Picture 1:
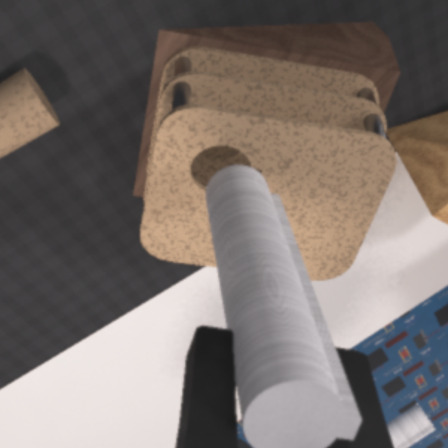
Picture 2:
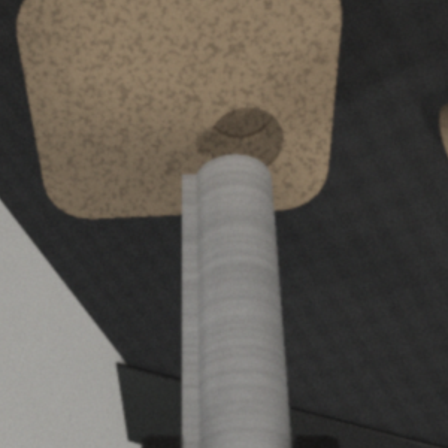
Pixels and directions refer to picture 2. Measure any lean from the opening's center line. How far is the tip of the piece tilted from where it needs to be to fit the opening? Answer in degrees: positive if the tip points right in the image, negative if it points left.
+3°

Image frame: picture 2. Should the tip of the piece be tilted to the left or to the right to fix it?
The tip should be tilted to the left.

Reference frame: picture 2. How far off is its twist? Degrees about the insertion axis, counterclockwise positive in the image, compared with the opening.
-3

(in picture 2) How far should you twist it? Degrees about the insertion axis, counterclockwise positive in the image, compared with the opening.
+3

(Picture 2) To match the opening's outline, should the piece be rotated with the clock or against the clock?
against

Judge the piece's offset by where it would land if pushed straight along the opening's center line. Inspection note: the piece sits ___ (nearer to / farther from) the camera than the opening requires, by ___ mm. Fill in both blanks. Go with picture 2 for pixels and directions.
Farther from, 2.1 mm

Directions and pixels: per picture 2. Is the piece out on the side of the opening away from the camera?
Yes

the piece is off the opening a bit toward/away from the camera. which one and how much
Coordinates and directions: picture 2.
away, 2.1 mm

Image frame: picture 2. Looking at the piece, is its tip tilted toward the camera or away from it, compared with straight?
toward

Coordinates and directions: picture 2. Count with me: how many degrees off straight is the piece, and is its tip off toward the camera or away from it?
15 degrees, toward the camera.

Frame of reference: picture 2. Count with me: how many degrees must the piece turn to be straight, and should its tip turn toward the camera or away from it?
15 degrees, away from the camera.

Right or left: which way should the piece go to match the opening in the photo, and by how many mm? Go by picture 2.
Right, 3.9 mm

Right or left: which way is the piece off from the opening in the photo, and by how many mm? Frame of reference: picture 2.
Left, 3.9 mm
